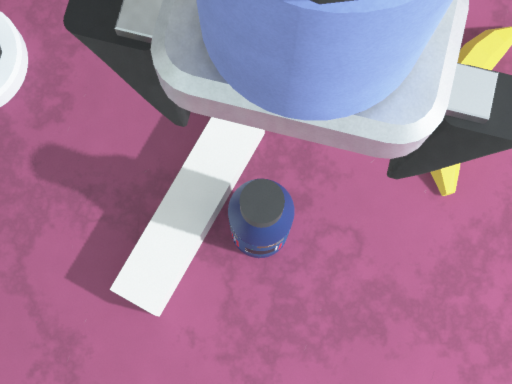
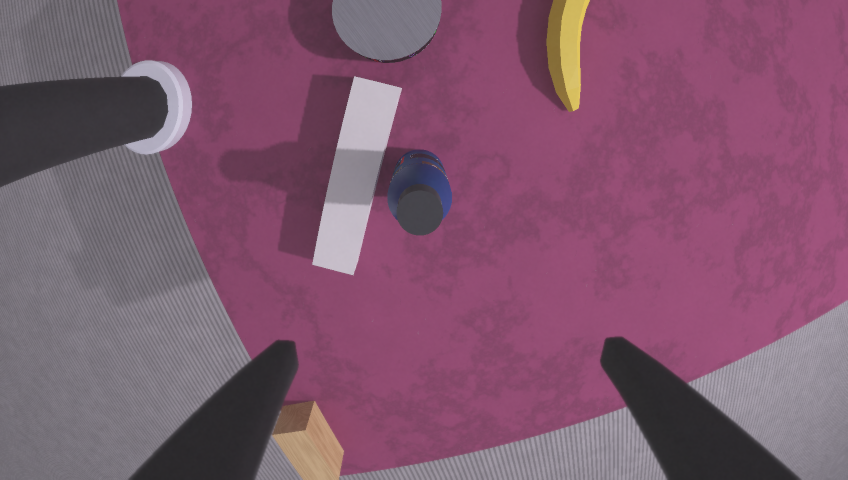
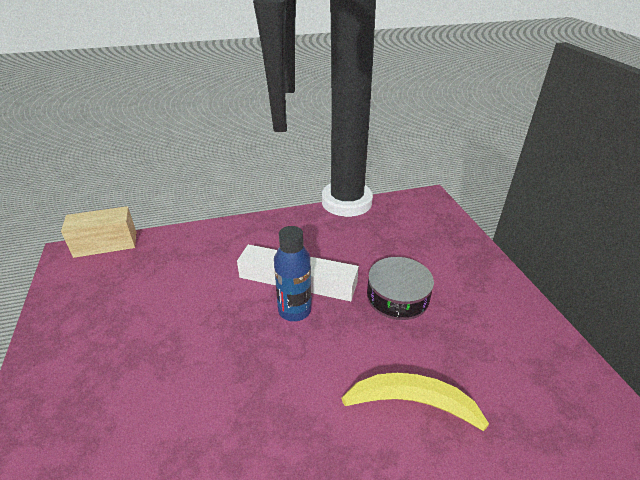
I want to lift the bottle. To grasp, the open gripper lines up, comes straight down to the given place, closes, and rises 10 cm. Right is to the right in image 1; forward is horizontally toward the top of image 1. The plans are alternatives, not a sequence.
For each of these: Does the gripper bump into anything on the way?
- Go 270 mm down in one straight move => Yes
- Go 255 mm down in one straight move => Yes
